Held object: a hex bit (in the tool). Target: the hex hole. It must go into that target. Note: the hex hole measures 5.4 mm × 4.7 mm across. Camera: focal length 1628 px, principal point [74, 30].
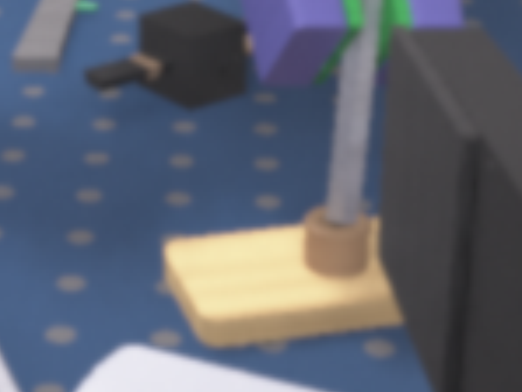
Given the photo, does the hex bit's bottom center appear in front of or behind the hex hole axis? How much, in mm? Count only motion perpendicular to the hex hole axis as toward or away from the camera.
in front, 1 mm
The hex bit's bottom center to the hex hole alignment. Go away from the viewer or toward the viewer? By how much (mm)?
away, 1 mm
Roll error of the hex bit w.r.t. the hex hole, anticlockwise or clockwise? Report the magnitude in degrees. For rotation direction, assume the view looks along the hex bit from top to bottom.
Unclear from this view: probably between 28 degrees clockwise and 17 degrees anticlockwise. A closer look or another angle would help.
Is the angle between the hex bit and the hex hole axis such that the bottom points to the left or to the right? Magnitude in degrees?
left, 3 degrees
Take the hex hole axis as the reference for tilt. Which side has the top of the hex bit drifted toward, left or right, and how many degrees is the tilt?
Right, 3°
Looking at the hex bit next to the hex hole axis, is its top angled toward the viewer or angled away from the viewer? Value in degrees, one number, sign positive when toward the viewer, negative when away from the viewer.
-7
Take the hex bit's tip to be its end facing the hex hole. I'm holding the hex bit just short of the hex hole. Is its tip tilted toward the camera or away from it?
Toward the camera.
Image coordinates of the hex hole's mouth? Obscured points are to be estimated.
[337, 219]
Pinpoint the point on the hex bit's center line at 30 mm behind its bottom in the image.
[364, 11]
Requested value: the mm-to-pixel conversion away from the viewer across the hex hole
3.2
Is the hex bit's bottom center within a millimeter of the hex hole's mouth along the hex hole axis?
yes
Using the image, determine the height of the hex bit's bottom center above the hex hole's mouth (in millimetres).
0 mm
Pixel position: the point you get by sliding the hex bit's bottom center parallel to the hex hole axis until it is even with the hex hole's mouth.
[341, 222]
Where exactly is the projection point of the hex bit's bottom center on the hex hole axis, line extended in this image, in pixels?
[338, 216]
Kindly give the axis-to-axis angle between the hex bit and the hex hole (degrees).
8 degrees
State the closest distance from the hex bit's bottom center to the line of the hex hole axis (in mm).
1 mm
